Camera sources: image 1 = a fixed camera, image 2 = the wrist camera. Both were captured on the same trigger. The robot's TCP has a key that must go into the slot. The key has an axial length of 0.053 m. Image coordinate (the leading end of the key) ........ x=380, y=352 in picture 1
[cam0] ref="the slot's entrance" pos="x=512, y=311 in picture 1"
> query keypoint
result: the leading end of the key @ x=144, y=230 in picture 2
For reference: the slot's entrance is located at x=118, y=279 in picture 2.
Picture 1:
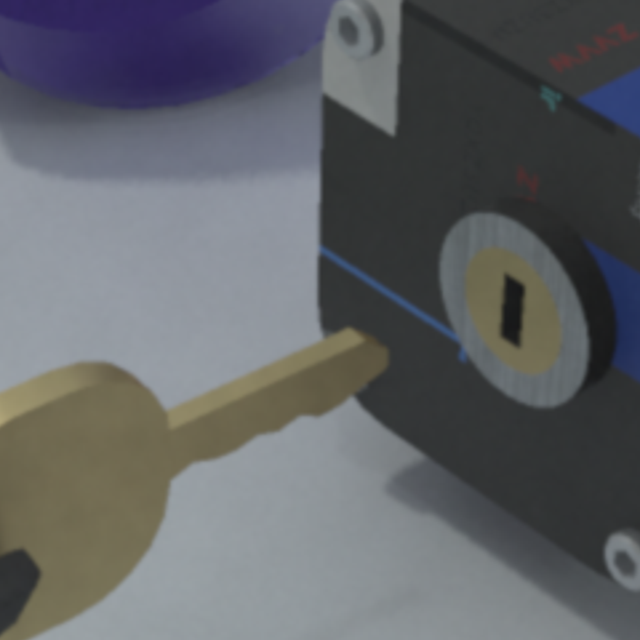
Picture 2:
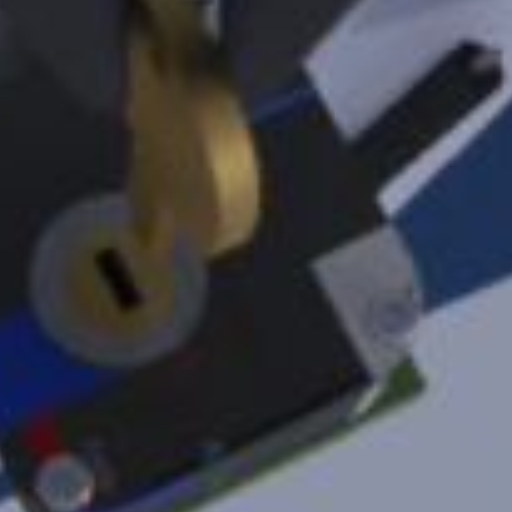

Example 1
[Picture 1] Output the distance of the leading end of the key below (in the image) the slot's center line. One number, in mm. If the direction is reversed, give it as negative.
-3

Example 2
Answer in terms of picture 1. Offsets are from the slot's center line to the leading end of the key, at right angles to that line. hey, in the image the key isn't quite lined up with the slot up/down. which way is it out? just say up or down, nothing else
up

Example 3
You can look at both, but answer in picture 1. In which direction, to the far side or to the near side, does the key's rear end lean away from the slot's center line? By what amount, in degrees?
3 degrees to the far side

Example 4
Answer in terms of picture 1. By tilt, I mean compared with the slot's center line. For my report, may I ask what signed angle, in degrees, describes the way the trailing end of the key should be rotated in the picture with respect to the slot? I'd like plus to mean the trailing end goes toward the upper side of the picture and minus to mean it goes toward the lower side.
-3°

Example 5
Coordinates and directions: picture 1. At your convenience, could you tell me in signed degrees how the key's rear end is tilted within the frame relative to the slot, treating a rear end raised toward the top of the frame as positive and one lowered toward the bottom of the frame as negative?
+3°

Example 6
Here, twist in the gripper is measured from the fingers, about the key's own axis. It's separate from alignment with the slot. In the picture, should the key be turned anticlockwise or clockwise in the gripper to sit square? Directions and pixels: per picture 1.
clockwise

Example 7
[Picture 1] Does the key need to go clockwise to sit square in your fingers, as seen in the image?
Yes

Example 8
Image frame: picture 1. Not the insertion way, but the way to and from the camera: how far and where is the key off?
3 mm too far from the camera
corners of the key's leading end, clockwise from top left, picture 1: x=373, y=336, x=388, y=350, x=387, y=367, x=371, y=354
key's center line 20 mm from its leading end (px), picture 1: x=209, y=430
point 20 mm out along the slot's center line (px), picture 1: x=360, y=393
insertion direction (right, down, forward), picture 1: [0.71, -0.45, 0.54]
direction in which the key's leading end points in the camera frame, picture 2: [-0.07, 0.22, 0.97]
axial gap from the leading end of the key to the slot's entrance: 14 mm
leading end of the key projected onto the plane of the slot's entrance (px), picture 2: x=146, y=262
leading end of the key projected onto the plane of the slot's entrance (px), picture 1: x=485, y=295
